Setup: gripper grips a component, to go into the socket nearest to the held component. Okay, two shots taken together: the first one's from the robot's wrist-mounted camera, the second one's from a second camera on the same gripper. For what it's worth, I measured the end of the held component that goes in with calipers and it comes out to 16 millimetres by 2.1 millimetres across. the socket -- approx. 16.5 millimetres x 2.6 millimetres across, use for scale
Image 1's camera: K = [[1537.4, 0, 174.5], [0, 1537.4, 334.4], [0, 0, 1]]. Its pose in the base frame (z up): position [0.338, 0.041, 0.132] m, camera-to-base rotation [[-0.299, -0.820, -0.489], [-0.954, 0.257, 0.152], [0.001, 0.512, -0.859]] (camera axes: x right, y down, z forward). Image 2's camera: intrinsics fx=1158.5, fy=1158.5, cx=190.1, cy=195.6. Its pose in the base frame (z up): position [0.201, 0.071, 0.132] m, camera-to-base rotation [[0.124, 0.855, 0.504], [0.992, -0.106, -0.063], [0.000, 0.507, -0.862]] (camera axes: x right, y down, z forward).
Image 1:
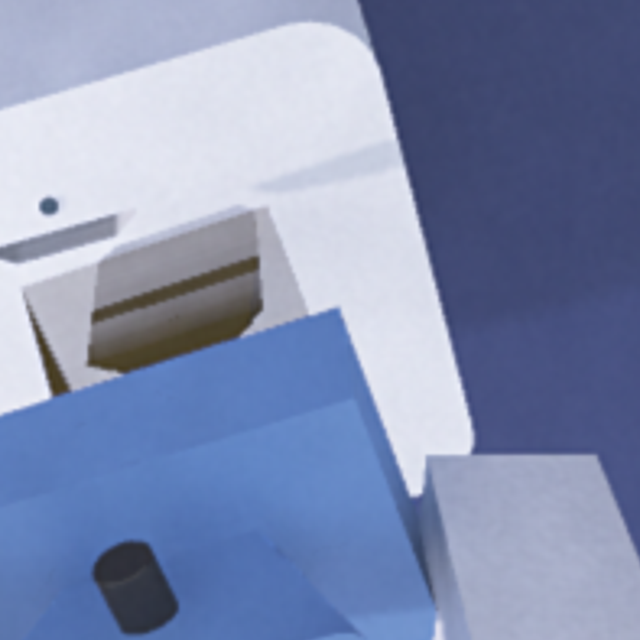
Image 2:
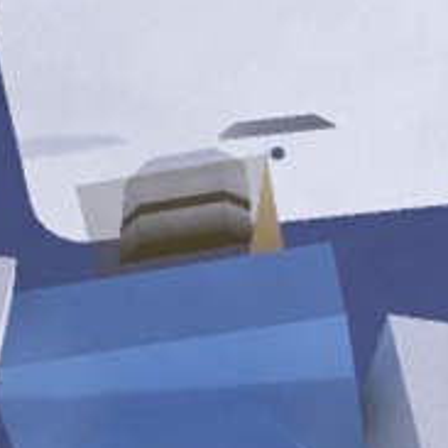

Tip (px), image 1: [179, 233]
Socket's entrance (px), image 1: [62, 240]
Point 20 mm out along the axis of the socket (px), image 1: [48, 342]
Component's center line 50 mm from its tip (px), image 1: [174, 566]
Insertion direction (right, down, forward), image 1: [0.00, -0.51, 0.86]
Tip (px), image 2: [183, 158]
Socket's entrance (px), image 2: [275, 126]
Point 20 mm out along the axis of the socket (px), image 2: [285, 202]
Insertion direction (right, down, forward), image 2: [0.00, -0.51, 0.86]
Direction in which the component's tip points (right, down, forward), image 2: [-0.01, -0.51, 0.86]
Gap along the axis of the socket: 6.0 mm
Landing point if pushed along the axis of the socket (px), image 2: [183, 137]
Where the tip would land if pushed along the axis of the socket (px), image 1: [179, 205]
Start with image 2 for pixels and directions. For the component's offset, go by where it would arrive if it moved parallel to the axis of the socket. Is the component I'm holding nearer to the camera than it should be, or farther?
It's farther than it should be.
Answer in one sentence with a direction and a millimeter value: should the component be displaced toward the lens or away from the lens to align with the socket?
It should be displaced 0.8 mm toward the lens.
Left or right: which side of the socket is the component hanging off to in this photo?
left
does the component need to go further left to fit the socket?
no
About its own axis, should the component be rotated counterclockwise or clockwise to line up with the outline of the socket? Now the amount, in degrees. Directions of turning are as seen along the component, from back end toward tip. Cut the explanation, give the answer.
Clockwise, 4°
